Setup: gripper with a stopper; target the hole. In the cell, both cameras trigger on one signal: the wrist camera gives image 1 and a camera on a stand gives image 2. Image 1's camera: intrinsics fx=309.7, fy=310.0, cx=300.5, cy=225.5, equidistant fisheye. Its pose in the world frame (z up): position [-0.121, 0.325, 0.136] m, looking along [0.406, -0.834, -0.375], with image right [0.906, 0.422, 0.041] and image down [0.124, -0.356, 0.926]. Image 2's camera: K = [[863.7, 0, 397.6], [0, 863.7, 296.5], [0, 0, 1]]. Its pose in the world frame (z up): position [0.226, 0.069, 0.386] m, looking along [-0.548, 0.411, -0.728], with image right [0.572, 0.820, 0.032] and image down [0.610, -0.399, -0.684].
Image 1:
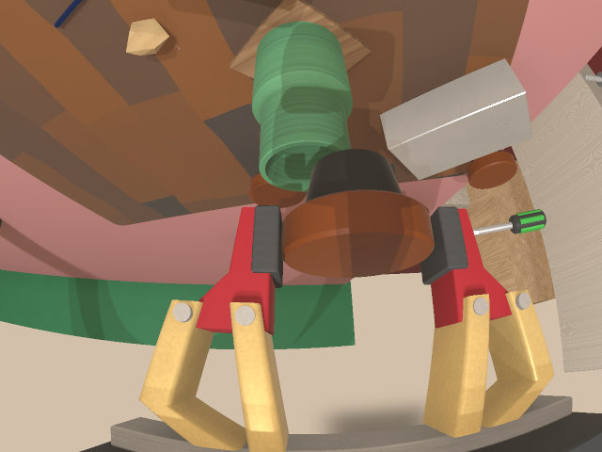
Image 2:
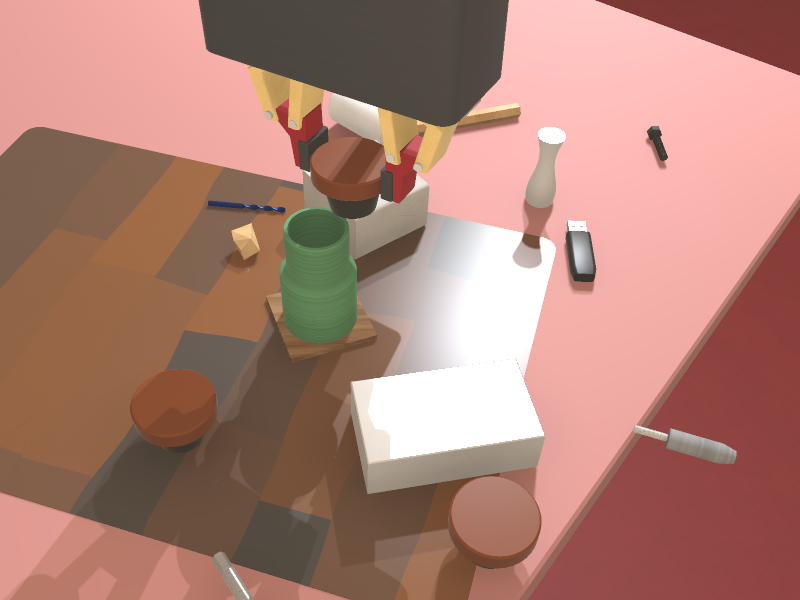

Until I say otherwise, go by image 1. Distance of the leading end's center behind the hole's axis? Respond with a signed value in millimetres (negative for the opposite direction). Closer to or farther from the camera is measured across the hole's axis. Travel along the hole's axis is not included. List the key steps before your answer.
Image 1: leading end at (351, 172), hole at (306, 169)
Image 2: leading end at (353, 204), hole at (316, 228)
Let g be the gap along the axis, d the offset away from image 1's camera, and s the offset to the right in image 1
s ≈ 15.4 mm
In image 1 it looks 1.7 mm out along the axis: 0.84 g + 0.53 d - 0.04 s = 1.7
In image 2 it looks 11.9 mm out along the axis: 0.74 g - 0.59 d - 0.32 s = 11.9
Solving: g = 11.6 mm, d = -14.0 mm
So: -14.0
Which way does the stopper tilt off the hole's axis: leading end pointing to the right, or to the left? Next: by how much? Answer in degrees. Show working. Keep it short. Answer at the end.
Leading end at (351, 172)
20 mm back along its center line: (356, 231)
If it were straight, that would be at (359, 232)
The difference has a component of 2.6 px to the left
At about 3.44 px/mm, that's 2.6 / 3.44 = 0.8 mm
Its back end leans asin(0.8 / 20) = 2° that way, so its leading end points to the right
So: Right, 2°
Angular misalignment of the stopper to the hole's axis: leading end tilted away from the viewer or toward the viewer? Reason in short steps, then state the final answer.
If it were straight, the stopper would be seen about 59° from end-on
It's seen about 57° from end-on
Its back end leans 59 - 57 = 2° toward the viewer, so its leading end points away from the viewer
So: Away
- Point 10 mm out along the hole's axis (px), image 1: (307, 193)
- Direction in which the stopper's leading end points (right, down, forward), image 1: [0.00, -0.92, 0.40]
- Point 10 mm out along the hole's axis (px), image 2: (315, 214)
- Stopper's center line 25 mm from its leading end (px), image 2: (351, 165)
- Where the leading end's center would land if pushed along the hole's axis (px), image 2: (353, 220)
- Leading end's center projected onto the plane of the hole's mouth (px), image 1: (347, 143)
